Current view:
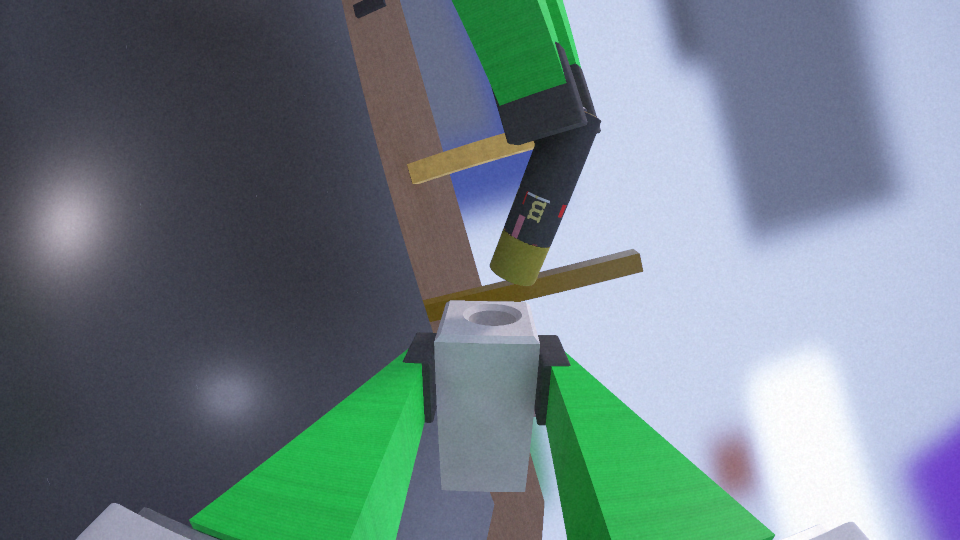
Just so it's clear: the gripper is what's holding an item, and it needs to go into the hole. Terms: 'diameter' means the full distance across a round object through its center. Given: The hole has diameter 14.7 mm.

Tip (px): (512, 274)
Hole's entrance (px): (492, 314)
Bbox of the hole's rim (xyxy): [468, 305, 516, 323]
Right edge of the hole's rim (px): (516, 314)
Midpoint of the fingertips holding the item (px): (559, 137)
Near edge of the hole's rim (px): (491, 323)
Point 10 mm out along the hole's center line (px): (493, 282)
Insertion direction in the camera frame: [-0.01, 0.96, 0.26]
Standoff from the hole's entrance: 13.2 mm
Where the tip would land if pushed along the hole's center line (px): (510, 316)

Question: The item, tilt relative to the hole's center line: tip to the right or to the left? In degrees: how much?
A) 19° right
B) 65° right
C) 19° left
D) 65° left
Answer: C

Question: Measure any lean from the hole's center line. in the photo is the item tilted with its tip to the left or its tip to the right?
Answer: left

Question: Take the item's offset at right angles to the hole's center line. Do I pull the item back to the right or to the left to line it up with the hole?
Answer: left

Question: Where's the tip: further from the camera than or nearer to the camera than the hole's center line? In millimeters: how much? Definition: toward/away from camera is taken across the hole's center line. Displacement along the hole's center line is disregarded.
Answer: 1.2 mm nearer

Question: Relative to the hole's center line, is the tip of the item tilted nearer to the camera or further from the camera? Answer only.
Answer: Further

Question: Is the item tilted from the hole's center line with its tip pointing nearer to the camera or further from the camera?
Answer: Further
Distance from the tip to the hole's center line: 5.6 mm
